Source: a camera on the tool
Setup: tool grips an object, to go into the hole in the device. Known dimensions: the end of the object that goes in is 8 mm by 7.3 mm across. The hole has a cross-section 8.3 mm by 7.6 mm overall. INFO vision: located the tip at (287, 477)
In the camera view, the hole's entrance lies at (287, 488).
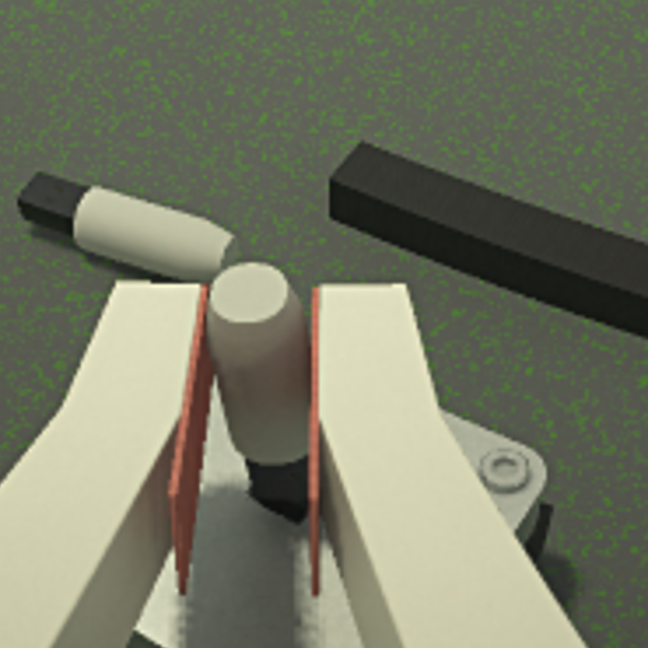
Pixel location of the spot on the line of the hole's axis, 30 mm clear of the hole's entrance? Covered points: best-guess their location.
(279, 367)
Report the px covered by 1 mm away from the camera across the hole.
6.2
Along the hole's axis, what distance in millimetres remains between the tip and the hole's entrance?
3.2 mm
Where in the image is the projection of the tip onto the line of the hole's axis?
(287, 477)
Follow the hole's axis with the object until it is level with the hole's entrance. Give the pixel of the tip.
(288, 488)
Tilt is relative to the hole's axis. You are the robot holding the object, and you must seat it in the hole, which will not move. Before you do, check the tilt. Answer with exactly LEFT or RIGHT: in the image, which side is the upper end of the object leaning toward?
LEFT
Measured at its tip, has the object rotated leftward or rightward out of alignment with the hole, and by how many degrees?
Rightward, 4°
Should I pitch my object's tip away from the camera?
Yes.
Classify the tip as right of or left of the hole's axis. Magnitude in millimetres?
0.0 mm
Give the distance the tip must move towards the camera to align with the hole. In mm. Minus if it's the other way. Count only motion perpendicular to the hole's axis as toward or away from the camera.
+0.1
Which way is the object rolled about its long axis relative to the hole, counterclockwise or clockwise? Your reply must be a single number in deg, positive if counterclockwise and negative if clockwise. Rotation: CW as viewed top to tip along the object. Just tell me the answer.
+33
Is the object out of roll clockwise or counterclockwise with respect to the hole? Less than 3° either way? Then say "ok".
Counterclockwise
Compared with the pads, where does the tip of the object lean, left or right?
Right
